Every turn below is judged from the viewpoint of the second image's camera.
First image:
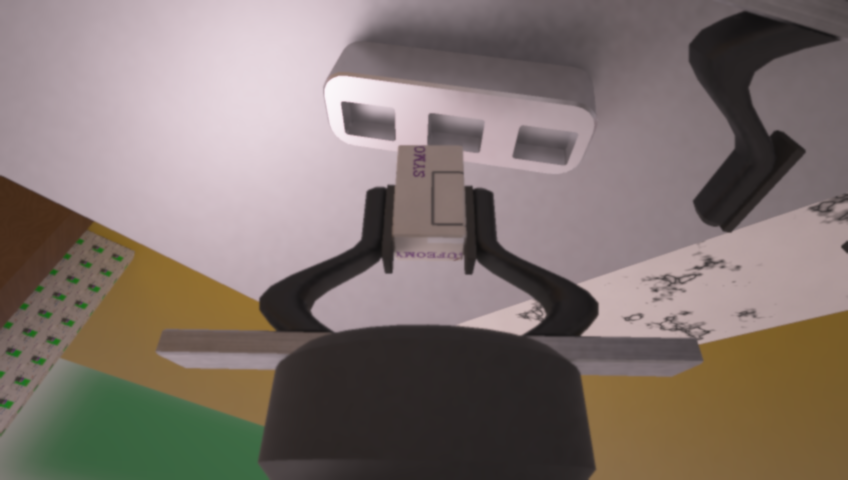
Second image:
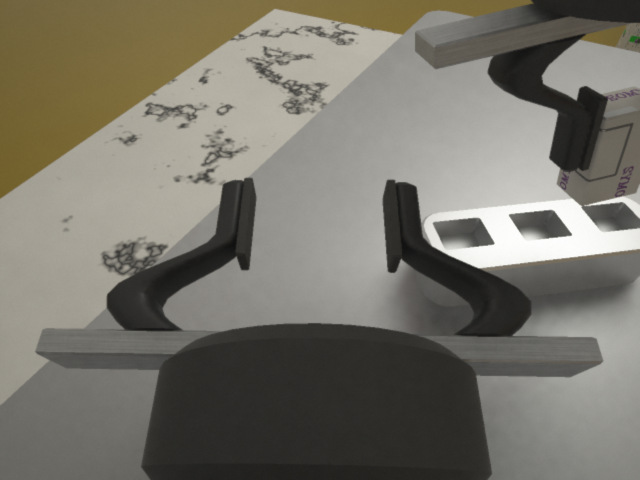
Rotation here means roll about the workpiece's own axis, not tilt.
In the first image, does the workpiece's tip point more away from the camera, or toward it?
away

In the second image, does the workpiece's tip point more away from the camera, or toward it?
away
